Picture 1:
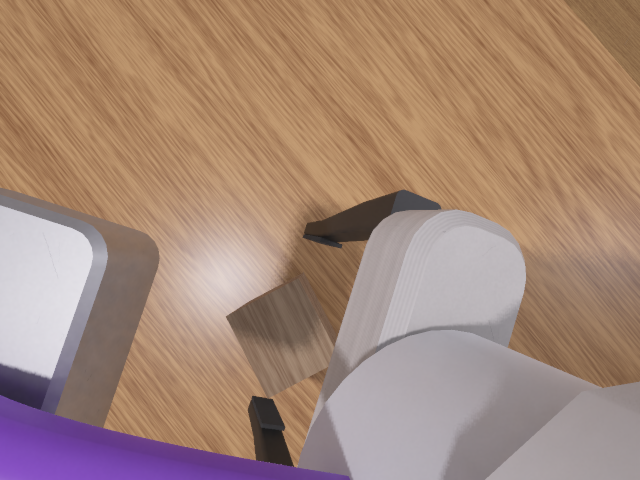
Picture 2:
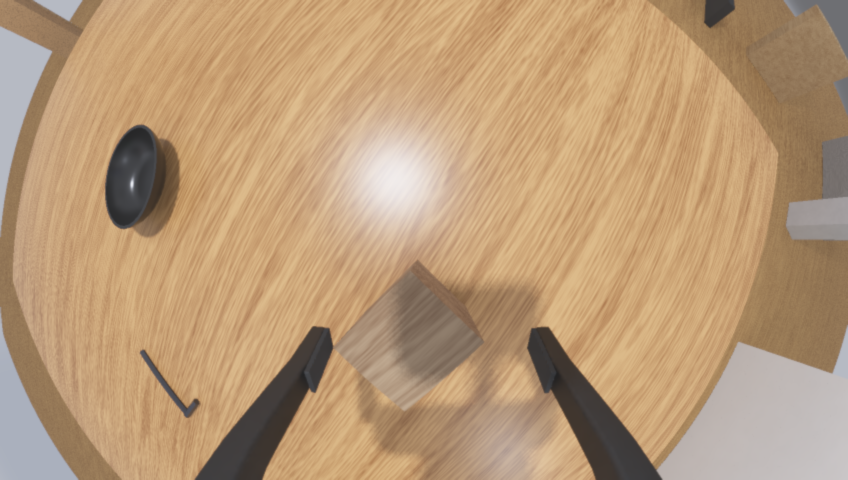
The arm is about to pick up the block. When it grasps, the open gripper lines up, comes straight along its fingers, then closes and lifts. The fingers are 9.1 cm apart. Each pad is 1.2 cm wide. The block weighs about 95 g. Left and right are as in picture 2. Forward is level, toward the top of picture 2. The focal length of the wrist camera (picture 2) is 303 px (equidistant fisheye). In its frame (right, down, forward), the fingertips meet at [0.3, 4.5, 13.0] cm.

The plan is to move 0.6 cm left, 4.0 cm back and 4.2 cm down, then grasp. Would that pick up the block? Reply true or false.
false

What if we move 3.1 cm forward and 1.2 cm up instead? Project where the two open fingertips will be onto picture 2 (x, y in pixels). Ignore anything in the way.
[319, 275] and [541, 275]
